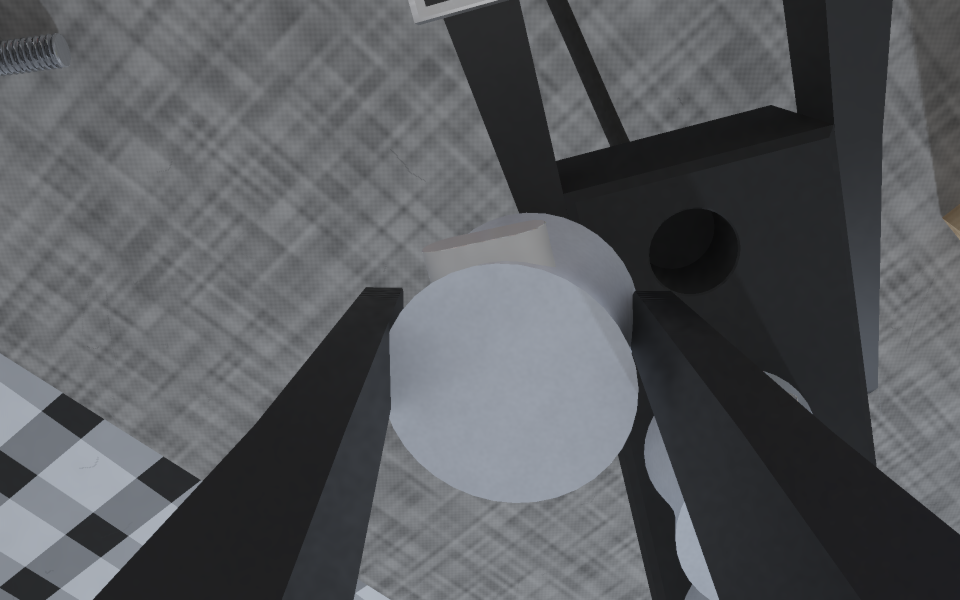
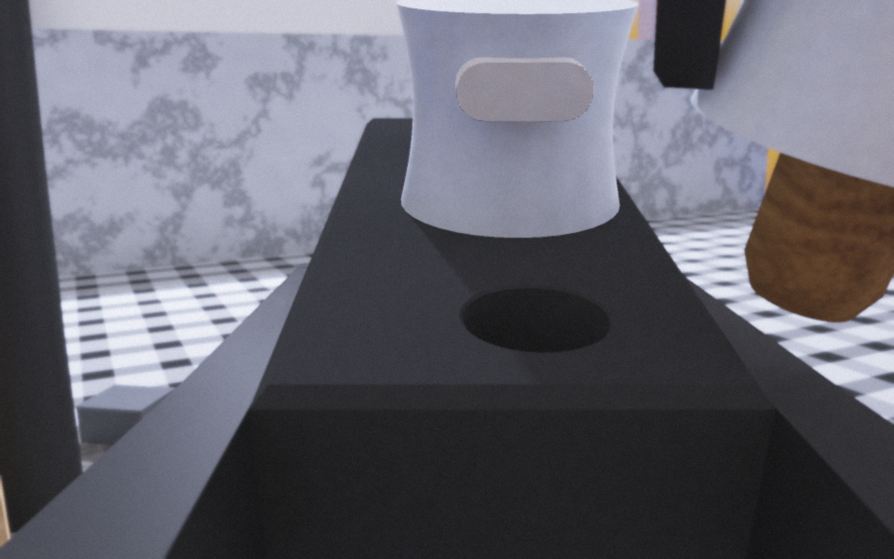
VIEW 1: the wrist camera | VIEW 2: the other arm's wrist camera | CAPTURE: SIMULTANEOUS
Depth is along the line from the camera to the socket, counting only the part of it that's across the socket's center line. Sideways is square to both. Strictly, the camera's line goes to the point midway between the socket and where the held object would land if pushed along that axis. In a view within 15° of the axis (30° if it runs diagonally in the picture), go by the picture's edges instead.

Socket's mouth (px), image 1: [693, 252]
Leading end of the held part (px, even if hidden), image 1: [544, 284]
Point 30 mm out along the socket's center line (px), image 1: [740, 304]
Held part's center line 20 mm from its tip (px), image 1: [530, 321]
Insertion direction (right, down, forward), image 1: [0.00, -0.33, 0.94]
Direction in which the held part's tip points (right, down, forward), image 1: [0.18, -0.32, 0.93]
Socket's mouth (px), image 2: [535, 315]
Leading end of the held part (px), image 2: [801, 296]
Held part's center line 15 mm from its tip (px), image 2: [857, 163]
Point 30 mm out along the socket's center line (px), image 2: [550, 33]
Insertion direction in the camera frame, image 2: [0.00, 0.91, 0.41]
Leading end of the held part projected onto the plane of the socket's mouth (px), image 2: [795, 323]
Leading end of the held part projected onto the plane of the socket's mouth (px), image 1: [542, 279]
